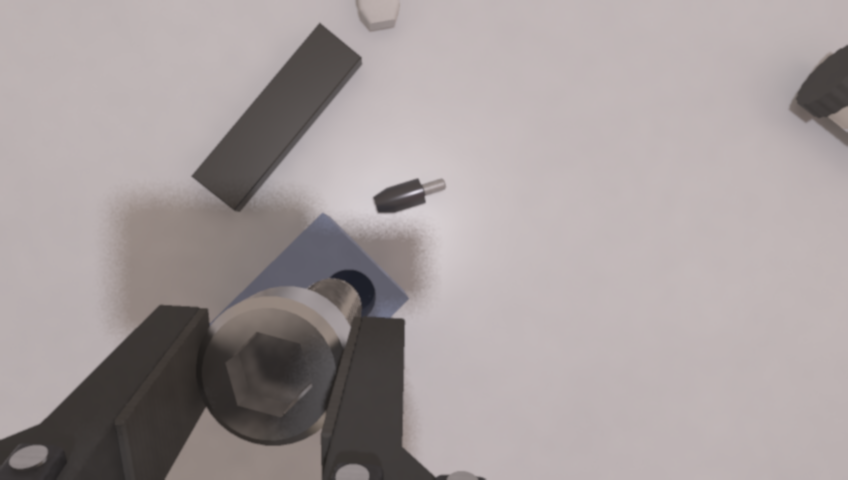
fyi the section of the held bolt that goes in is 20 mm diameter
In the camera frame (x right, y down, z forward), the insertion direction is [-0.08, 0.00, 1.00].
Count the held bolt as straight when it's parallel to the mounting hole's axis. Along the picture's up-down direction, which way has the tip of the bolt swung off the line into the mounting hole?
Upward
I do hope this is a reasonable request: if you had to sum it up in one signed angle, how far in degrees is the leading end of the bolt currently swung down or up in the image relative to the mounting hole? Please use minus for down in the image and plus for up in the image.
+4°
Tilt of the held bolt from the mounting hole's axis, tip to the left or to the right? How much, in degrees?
6° right
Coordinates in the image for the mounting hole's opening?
(348, 296)
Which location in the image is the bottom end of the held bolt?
(331, 308)
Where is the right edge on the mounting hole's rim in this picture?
(376, 296)
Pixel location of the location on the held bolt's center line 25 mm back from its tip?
(316, 323)
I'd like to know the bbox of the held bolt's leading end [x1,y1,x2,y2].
[303, 280, 359, 335]
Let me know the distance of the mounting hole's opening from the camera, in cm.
24.5 cm
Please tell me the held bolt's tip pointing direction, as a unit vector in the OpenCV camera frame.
[0.02, -0.07, 1.00]
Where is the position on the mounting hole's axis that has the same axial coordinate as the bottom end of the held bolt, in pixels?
(343, 308)
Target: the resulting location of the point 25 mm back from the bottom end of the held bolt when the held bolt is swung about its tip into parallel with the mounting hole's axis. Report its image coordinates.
(325, 317)
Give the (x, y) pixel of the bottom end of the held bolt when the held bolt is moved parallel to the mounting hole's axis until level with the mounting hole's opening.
(338, 296)
